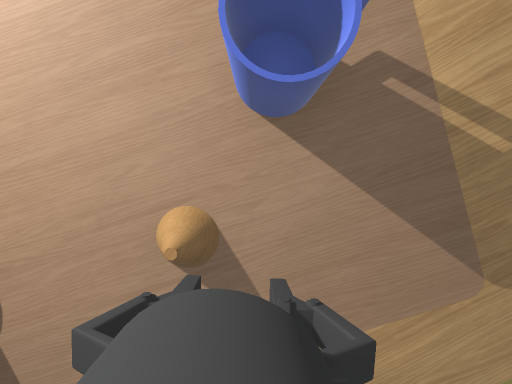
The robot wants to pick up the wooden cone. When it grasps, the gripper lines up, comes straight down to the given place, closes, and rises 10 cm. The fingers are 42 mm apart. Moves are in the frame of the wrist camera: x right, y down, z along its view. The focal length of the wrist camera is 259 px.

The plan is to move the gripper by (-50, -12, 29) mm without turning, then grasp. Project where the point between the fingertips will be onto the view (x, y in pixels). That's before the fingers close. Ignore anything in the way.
(170, 255)

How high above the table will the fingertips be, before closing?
55 mm

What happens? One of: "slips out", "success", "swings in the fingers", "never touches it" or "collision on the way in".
never touches it

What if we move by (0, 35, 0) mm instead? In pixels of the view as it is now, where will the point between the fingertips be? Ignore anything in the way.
(235, 345)

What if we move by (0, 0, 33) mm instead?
(238, 271)

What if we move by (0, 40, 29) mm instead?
(238, 328)

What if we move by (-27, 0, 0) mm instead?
(191, 287)

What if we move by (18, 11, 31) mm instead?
(262, 287)

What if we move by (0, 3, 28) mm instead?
(238, 278)

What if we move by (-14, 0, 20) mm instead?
(217, 276)
